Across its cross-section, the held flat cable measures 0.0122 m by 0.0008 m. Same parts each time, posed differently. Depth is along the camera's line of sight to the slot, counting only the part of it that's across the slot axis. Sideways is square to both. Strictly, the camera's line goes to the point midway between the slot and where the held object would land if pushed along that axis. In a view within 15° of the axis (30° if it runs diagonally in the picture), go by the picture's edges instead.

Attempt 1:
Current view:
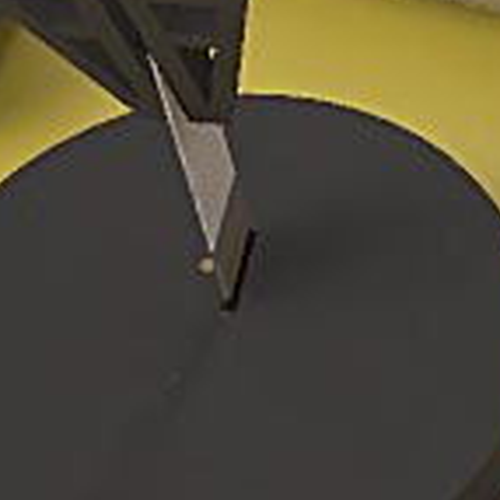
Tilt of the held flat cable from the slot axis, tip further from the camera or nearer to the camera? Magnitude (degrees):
0°

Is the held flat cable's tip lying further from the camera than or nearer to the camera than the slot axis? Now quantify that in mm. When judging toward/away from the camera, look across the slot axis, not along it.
0.0 mm

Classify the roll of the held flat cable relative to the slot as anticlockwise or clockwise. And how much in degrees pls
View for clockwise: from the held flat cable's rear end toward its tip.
0°

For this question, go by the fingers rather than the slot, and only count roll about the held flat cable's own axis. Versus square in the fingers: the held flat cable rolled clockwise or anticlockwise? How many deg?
0°
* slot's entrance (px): (240, 269)
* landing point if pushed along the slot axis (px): (240, 269)
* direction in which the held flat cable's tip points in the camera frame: [-0.03, 0.52, 0.86]

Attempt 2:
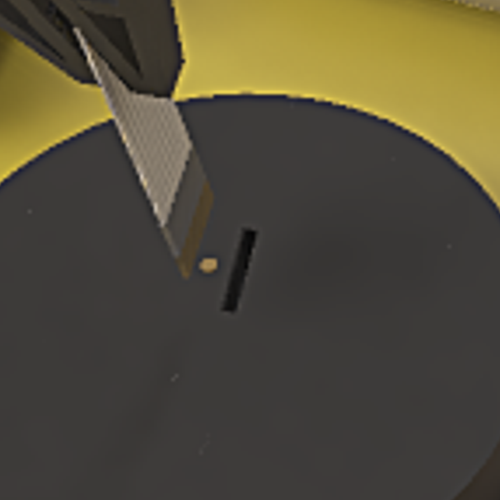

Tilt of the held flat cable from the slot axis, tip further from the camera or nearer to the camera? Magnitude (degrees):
nearer, 1°

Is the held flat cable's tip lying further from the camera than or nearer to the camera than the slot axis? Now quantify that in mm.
nearer, 2.0 mm

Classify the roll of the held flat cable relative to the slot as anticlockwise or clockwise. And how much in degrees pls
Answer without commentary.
clockwise, 2°

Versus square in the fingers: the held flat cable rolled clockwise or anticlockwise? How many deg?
anticlockwise, 8°
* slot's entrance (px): (240, 269)
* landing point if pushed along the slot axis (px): (215, 288)
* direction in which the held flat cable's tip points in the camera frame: [0.04, 0.52, 0.85]

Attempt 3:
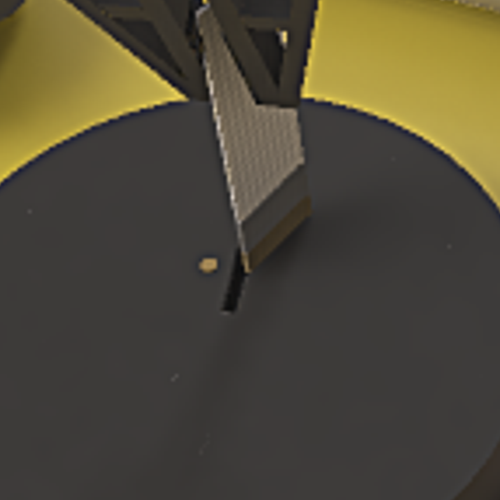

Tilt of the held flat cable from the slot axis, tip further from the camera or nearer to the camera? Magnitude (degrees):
further, 2°

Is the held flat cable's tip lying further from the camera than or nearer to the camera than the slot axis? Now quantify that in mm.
further, 2.5 mm

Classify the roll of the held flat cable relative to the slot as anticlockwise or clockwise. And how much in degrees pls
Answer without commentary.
clockwise, 28°

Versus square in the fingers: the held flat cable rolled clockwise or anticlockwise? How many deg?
clockwise, 28°
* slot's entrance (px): (240, 269)
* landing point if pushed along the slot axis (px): (279, 242)
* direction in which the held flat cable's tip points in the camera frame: [-0.09, 0.51, 0.86]

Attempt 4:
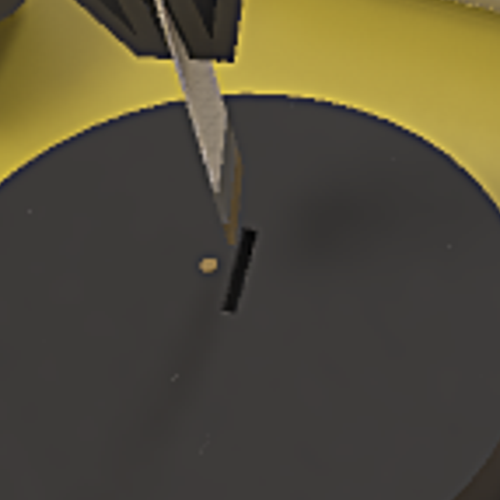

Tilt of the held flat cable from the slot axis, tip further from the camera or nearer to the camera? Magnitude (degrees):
0°

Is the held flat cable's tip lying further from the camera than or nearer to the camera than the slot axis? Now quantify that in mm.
further, 3.6 mm

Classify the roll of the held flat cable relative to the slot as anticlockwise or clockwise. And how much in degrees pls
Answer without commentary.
anticlockwise, 7°

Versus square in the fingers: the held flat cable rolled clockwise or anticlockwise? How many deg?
anticlockwise, 6°
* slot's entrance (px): (240, 269)
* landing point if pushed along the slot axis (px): (247, 244)
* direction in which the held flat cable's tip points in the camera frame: [-0.02, 0.51, 0.86]

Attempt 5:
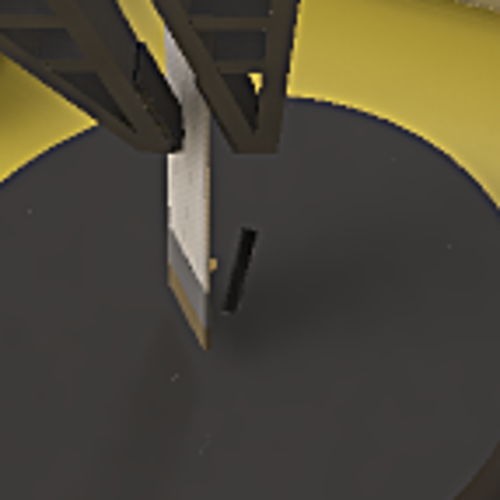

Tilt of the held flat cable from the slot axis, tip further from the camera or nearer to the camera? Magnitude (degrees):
nearer, 5°

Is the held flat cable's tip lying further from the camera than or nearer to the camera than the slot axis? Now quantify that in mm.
nearer, 7.2 mm

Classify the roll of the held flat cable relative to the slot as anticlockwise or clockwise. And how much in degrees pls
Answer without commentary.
anticlockwise, 33°

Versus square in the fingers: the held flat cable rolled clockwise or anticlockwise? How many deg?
anticlockwise, 30°
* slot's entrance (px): (240, 269)
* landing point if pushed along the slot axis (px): (194, 330)
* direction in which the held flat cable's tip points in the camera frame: [-0.19, 0.64, 0.75]

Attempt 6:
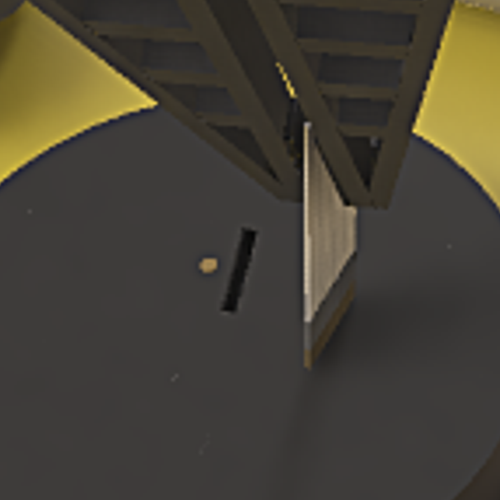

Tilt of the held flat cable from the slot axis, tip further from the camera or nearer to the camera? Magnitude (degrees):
further, 4°

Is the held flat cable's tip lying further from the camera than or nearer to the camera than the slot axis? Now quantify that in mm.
nearer, 13.2 mm

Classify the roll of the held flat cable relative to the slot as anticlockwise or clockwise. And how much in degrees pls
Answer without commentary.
clockwise, 16°

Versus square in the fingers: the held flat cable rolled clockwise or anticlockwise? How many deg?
clockwise, 16°
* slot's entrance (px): (240, 269)
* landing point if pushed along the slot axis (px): (330, 333)
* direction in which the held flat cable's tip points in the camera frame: [-0.18, 0.49, 0.85]
